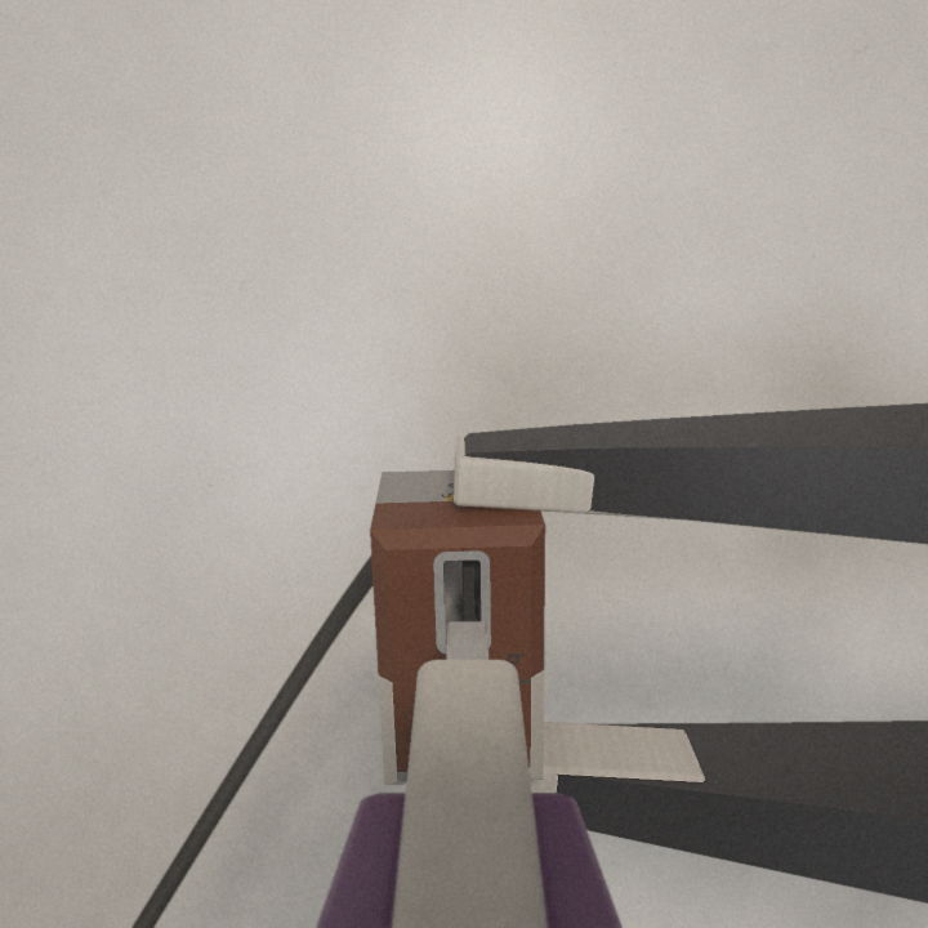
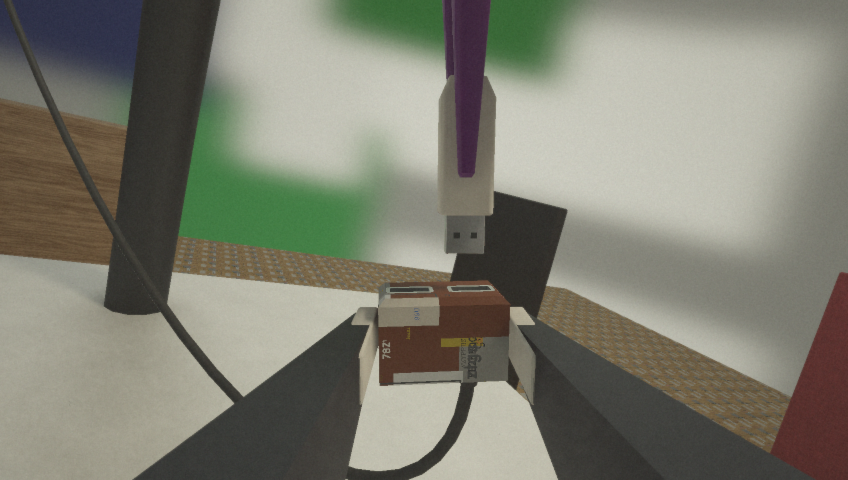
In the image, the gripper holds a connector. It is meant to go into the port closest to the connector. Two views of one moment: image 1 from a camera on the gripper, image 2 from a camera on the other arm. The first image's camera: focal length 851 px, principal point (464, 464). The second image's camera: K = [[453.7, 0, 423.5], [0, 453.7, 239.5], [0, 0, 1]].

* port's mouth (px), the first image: (462, 603)
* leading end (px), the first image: (467, 667)
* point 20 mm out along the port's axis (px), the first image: (467, 688)
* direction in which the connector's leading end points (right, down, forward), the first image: [0.00, -0.29, 0.96]
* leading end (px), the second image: (463, 252)
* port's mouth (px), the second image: (470, 288)
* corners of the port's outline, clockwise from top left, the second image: (450, 287), (487, 286), (491, 290), (452, 291)
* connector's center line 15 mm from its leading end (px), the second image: (464, 204)
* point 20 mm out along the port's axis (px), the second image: (471, 225)
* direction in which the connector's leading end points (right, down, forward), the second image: [-0.01, 0.99, 0.13]
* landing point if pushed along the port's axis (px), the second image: (463, 288)
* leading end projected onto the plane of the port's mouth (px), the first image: (464, 620)
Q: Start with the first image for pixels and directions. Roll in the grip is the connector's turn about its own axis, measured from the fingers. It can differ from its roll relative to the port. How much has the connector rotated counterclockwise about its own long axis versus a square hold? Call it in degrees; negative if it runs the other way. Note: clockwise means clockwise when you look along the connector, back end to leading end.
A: 0
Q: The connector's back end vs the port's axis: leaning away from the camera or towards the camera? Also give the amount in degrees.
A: towards, 1°
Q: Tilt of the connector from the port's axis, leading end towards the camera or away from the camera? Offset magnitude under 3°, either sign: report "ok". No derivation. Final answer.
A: ok
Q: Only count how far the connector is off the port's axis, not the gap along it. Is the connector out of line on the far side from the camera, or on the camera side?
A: On the far side from the camera, 2.4 mm.
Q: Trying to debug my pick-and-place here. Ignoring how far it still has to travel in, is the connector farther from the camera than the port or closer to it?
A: Farther
